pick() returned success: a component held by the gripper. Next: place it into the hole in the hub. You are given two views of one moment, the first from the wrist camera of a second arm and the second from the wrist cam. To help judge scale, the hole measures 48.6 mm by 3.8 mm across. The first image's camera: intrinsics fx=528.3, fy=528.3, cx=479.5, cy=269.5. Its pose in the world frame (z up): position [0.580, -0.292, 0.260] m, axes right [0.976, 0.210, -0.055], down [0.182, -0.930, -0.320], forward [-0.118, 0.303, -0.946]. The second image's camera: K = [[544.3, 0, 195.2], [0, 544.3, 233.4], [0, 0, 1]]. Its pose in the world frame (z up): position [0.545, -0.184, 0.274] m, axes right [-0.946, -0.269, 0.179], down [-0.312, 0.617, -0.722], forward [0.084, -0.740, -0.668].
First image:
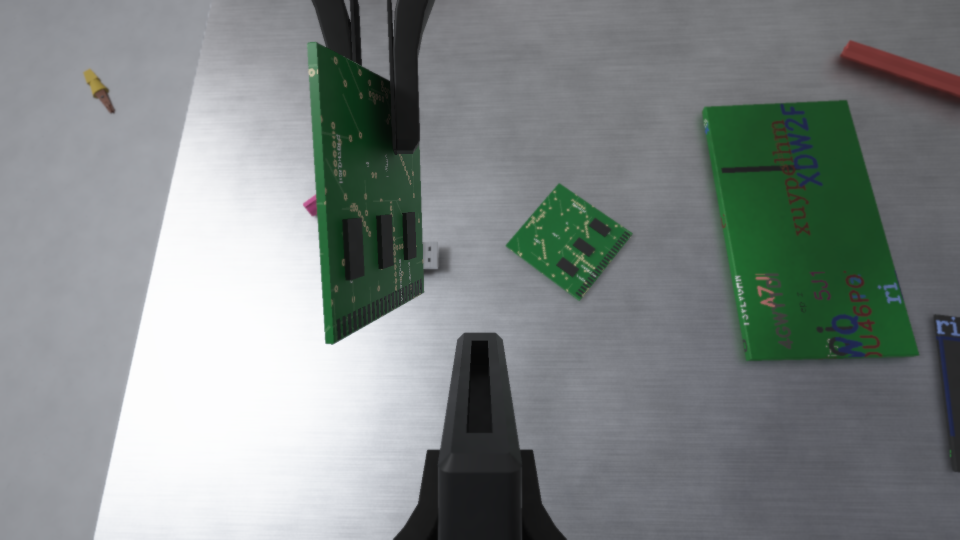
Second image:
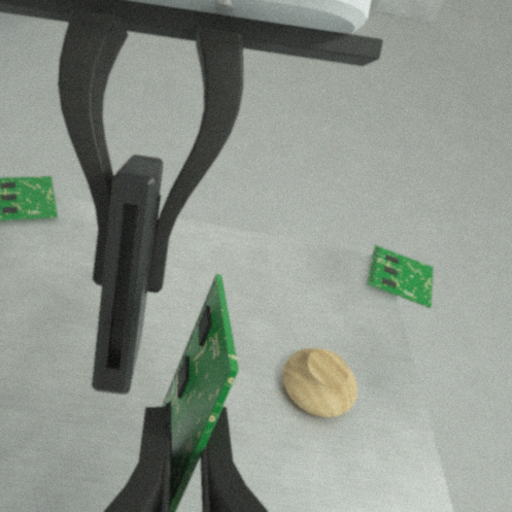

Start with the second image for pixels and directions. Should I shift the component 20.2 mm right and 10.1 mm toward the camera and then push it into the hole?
Not yet. That move goes the wrong way. Turn the component 12.8 degrees counterclockwise, as seen from its back end. Move the component 20.2 mm left and 10.1 mm toward the camera. Then push it straight in.

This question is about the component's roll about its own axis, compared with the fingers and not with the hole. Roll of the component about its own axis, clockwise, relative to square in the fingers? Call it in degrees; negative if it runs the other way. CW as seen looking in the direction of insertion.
20.4
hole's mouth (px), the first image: (479, 375)
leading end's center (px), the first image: (384, 313)
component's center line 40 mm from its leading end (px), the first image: (376, 115)
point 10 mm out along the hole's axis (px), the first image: (479, 324)
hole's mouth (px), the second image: (121, 290)
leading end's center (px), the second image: (186, 351)
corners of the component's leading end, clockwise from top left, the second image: (215, 274), (221, 276), (160, 422), (155, 421)
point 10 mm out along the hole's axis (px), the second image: (116, 304)
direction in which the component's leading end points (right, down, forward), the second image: [-0.02, -0.27, 0.96]
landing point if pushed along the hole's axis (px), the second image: (187, 335)
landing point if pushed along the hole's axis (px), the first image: (385, 357)

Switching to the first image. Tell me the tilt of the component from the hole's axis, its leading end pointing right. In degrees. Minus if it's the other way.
0.9

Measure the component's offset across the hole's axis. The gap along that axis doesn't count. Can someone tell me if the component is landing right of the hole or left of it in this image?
It's landing left of it.

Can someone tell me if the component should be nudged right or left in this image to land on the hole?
It should be nudged right.
